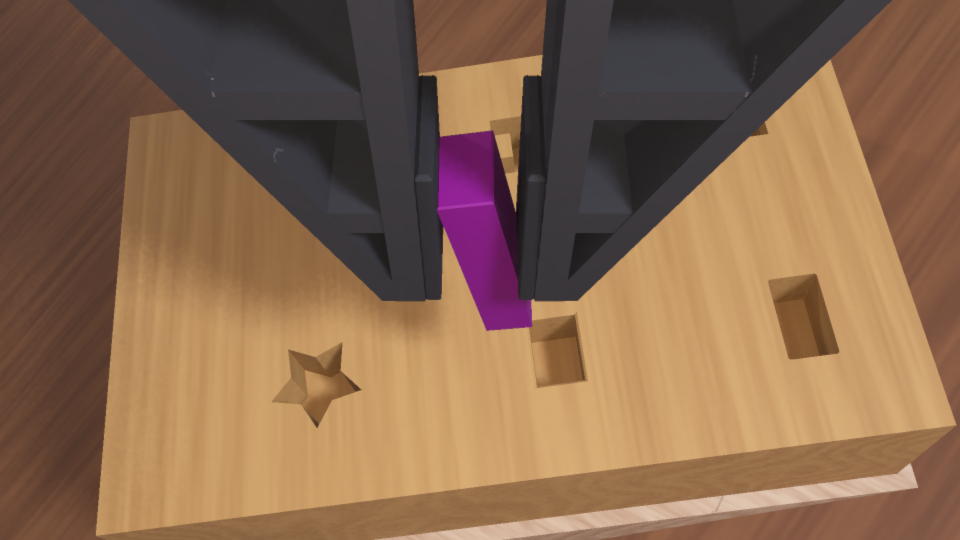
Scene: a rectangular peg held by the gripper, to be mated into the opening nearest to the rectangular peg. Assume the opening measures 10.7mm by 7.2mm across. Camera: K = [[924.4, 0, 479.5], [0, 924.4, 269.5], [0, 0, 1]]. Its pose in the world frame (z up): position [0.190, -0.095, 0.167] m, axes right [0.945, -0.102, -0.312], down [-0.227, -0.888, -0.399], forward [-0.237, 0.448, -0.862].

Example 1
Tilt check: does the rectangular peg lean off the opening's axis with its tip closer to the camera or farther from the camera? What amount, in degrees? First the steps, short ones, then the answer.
Tip at (508, 297)
20 mm back along its center line: (480, 214)
If it were straight, that would be at (494, 223)
The difference has a component of 10.6 px farther from the camera
At about 7.82 px/mm, that's 10.6 / 7.82 = 1.4 mm
Its rear end leans asin(1.4 / 20) = 4° that way, so its tip points closer to the camera
=> 4 degrees closer
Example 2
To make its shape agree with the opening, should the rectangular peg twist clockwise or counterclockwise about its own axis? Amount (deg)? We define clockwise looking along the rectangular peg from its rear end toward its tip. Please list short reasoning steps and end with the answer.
Across its tip, its midline runs from (486, 299) to (531, 295)
Matched to the opening, that would run from (486, 301) to (531, 293)
So it's rolled about 5° clockwise
=> 5 degrees counterclockwise
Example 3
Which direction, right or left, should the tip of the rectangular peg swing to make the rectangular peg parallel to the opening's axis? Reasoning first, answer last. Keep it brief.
Tip at (508, 297)
20 mm back along its center line: (480, 214)
If it were straight, that would be at (494, 223)
The difference has a component of 12.3 px left
At about 8.98 px/mm, that's 12.3 / 8.98 = 1.4 mm
Its rear end leans asin(1.4 / 20) = 4° that way, so its tip points right
=> left
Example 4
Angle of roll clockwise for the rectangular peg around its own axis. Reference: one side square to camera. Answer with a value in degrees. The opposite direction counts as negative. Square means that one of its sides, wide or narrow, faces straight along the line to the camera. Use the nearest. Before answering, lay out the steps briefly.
Across its tip, its midline runs from (486, 299) to (531, 295)
Square to the camera, that would run from (487, 304) to (530, 290)
So it's rolled about 15° clockwise
=> 15
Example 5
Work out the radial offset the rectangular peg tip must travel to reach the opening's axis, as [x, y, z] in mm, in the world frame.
[5.3, 0.1, -1.1]
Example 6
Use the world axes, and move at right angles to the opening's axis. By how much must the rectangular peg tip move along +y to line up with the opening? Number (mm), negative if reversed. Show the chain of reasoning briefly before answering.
Move right ≈ 5.5 mm, along [0.98, 0.01, -0.21]
Move farther from the camera ≈ 0.1 mm, along [-0.01, 1.00, 0.00]
y: 5.5 × 0.01 + 0.1 × 1.0 = 0.2 mm
=> 0.2
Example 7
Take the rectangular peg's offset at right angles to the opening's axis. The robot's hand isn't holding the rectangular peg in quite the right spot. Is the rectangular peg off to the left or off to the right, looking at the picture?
It's off to the left.
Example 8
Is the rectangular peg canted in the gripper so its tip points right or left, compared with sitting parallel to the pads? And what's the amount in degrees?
11 degrees right
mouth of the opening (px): (556, 349)
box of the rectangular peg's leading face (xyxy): [486, 264, 532, 331]
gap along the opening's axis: 21.1 mm
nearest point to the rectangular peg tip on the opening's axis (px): (550, 290)
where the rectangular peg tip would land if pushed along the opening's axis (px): (520, 354)
